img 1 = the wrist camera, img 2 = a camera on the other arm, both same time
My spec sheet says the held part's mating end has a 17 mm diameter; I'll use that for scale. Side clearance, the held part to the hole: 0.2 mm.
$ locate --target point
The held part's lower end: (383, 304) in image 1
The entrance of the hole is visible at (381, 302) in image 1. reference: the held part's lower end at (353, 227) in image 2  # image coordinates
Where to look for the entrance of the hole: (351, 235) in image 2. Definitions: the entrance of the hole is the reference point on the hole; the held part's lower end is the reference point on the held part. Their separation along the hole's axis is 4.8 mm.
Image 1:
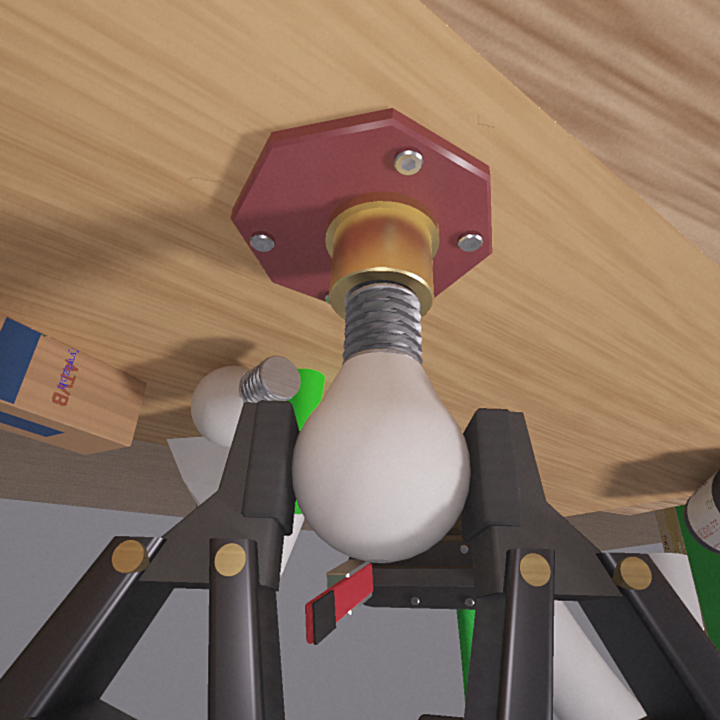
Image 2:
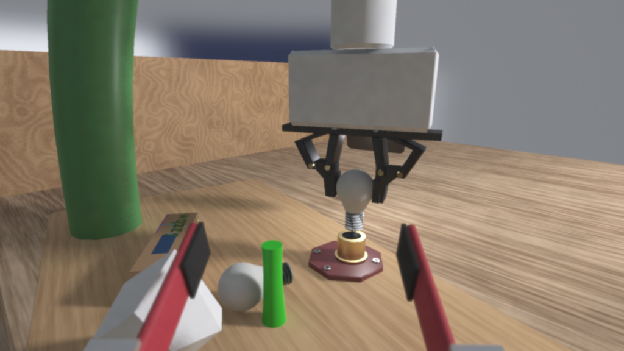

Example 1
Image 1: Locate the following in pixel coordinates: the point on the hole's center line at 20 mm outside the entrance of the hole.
(379, 377)

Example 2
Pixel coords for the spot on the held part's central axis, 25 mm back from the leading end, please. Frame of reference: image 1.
(381, 408)

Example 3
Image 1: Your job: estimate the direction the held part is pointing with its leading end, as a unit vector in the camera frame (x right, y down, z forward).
[0.03, -0.88, 0.47]

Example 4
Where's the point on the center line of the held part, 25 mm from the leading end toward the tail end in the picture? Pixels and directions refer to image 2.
(354, 201)

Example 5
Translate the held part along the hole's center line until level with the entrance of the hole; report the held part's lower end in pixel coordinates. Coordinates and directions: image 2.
(353, 232)

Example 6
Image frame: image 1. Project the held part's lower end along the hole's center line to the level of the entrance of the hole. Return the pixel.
(383, 286)

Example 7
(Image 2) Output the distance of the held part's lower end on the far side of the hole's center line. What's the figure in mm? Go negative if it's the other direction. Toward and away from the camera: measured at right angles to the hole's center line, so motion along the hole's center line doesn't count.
5.9

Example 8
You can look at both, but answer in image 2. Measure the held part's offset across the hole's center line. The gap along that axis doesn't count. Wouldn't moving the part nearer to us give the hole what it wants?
Yes

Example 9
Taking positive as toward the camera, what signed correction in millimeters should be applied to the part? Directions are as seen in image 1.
-6.1 mm
